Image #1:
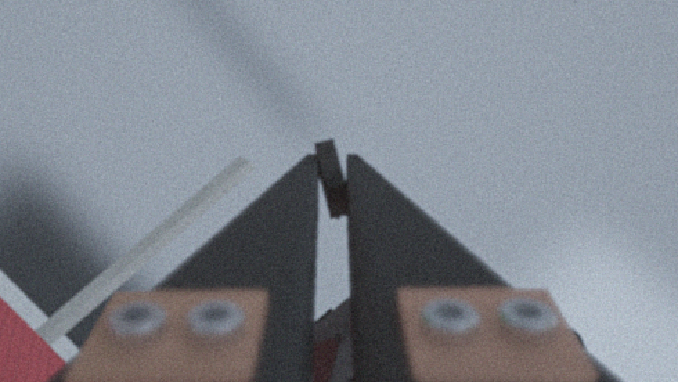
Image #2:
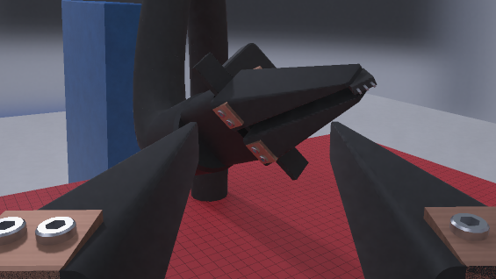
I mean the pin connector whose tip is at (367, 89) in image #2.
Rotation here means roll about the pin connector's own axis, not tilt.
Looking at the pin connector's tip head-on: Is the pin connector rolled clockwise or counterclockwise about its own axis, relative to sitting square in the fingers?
clockwise
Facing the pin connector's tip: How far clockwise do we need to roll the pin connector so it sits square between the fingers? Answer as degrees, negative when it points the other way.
-14
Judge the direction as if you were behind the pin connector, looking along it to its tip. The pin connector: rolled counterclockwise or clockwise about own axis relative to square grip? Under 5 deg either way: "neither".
counterclockwise
